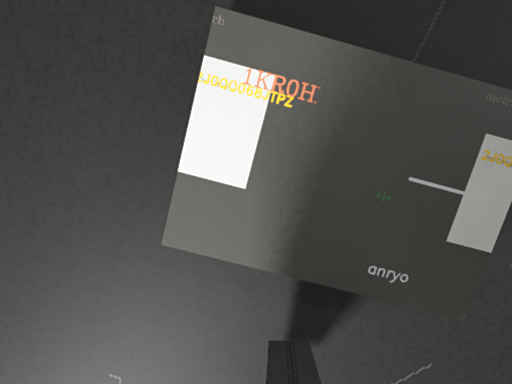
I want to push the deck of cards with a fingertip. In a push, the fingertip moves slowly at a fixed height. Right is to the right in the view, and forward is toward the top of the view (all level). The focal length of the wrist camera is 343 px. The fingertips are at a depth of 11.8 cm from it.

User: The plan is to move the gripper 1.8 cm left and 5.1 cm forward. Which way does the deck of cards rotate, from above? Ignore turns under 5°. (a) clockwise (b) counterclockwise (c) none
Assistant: a

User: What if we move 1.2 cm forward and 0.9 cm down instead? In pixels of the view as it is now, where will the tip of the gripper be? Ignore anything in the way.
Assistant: (286, 317)

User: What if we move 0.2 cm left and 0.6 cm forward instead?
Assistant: (283, 347)
